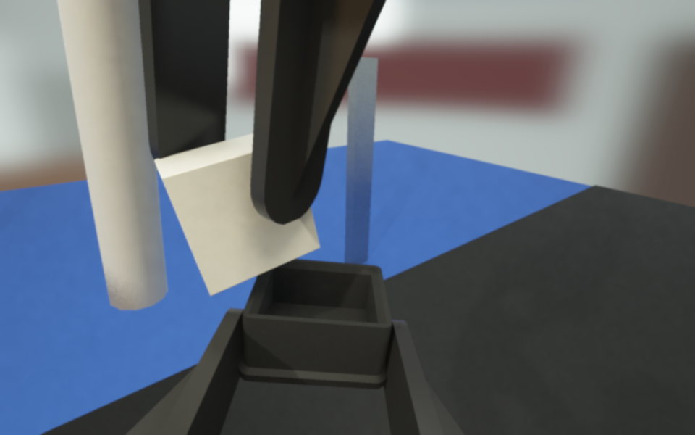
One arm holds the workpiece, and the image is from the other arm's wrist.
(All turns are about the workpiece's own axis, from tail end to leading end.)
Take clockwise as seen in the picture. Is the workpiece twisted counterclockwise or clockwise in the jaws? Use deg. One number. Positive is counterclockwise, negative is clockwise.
-25
